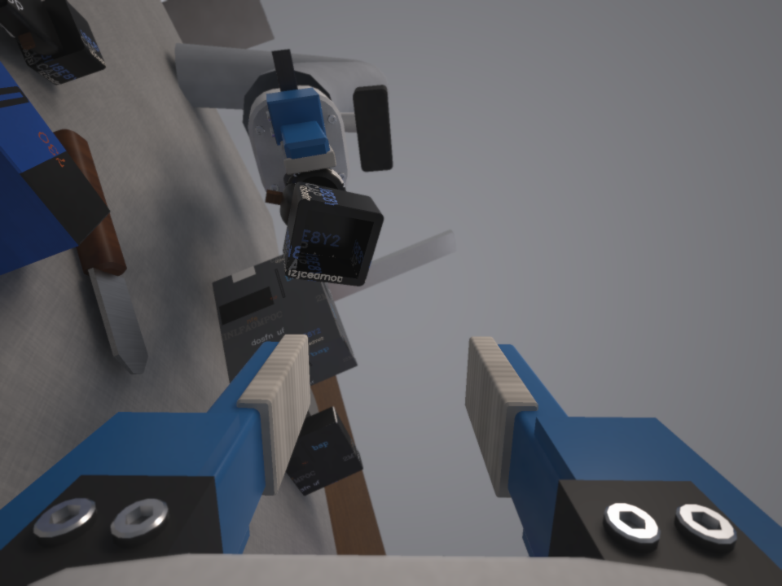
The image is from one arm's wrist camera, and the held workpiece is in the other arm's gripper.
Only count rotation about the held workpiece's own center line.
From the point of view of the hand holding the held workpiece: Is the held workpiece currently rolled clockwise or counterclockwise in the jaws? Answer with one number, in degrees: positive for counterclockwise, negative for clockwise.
+23
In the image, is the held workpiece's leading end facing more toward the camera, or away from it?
toward
